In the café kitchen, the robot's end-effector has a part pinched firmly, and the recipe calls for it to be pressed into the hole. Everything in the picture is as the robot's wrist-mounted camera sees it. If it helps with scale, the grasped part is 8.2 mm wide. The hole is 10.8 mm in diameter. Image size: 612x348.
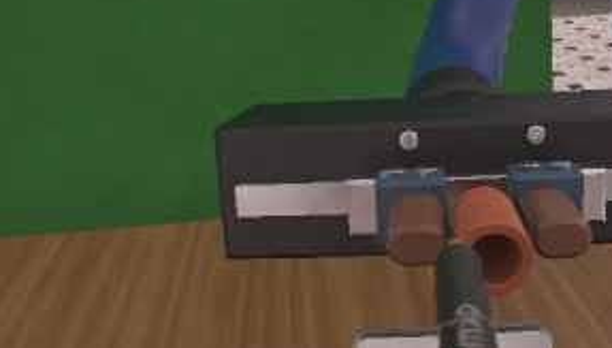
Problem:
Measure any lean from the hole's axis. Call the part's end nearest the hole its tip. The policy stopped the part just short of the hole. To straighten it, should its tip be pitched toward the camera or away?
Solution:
Its tip should be pitched away from the camera.

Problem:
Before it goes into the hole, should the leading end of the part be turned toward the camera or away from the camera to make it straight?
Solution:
away

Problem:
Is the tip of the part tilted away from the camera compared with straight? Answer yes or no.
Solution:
no

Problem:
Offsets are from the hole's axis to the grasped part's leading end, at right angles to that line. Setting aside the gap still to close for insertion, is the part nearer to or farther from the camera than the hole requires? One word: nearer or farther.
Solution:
nearer

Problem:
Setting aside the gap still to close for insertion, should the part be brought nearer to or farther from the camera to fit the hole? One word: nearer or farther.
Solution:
farther

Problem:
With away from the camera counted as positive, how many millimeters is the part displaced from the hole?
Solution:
-6.7 mm

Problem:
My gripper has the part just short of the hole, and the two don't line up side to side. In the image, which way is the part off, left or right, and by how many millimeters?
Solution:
Left, 6.6 mm

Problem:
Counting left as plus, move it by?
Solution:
-6.6 mm
